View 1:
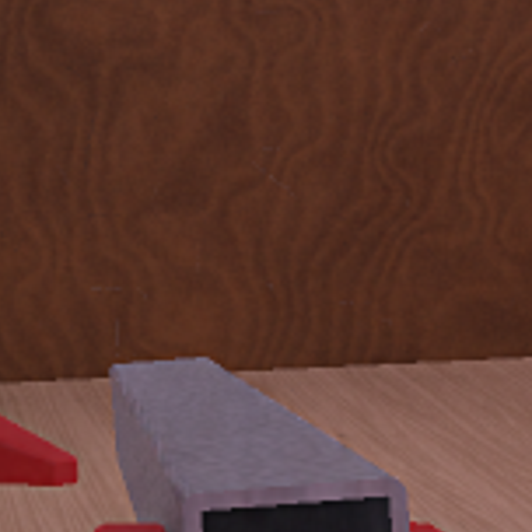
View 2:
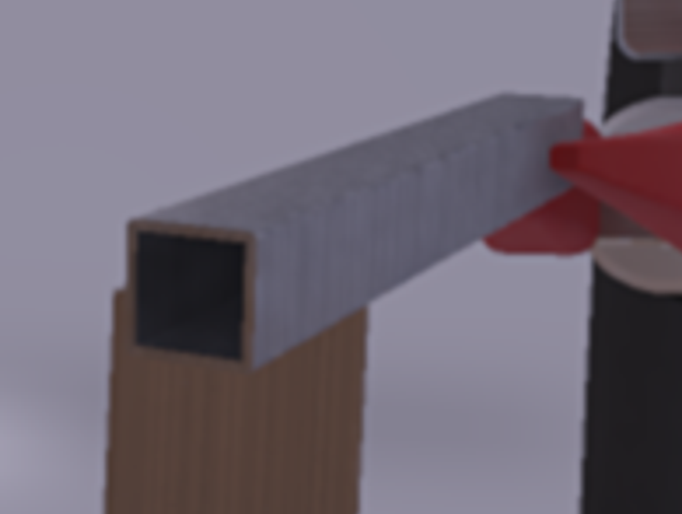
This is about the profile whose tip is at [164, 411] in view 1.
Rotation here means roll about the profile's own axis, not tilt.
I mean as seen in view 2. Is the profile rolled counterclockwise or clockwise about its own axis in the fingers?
clockwise

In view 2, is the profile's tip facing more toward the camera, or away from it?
toward

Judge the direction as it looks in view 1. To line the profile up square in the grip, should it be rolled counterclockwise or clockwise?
clockwise
